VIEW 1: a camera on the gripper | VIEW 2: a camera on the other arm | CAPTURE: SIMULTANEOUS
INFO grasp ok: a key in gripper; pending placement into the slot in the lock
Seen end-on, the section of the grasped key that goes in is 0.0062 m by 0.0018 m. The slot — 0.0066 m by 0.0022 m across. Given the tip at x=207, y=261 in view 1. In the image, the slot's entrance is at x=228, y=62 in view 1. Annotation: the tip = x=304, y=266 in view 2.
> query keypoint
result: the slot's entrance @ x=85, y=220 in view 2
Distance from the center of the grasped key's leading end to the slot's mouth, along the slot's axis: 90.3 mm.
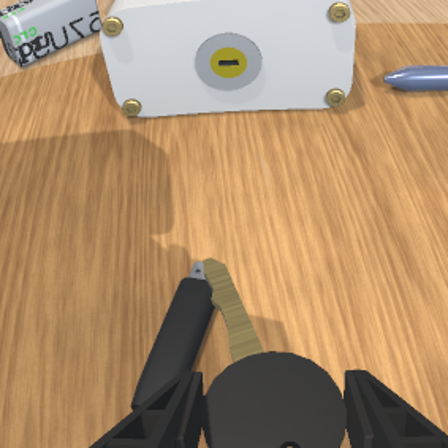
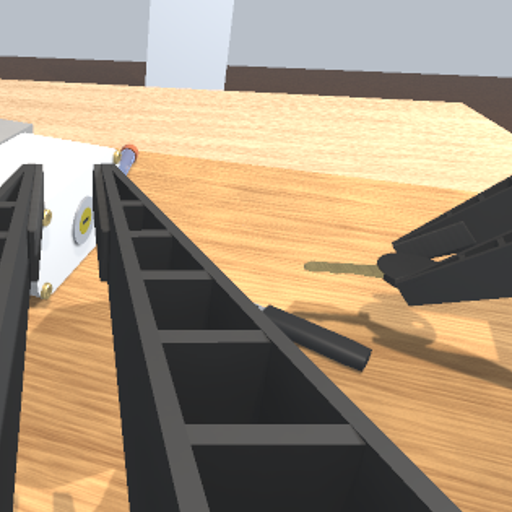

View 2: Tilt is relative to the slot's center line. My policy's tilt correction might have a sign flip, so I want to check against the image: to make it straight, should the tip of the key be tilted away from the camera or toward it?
The tip should be tilted away from the camera.

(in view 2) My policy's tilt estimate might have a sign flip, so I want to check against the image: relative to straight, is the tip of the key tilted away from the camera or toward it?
The tip is tilted toward the camera.

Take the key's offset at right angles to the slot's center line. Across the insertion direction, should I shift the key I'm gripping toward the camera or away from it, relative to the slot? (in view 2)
I should shift it away from the camera.

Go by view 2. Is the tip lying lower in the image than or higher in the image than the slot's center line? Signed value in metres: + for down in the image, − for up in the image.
-0.0024

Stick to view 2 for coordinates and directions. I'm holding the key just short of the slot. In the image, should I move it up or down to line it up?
down

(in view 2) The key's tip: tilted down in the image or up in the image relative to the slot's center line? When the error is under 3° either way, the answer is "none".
Down

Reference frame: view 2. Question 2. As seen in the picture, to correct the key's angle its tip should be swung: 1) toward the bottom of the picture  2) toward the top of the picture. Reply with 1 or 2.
2
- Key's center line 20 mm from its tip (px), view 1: x=238, y=334
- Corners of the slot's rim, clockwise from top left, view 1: x=218, y=60, x=238, y=59, x=238, y=65, x=218, y=66
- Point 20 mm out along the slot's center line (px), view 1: x=225, y=94
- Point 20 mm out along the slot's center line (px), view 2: x=127, y=230
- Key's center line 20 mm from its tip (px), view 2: x=361, y=270
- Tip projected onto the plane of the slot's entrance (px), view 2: x=85, y=214
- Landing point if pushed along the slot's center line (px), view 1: x=226, y=55

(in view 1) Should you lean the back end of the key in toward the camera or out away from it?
away

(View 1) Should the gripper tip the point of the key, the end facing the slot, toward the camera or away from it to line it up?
Toward the camera
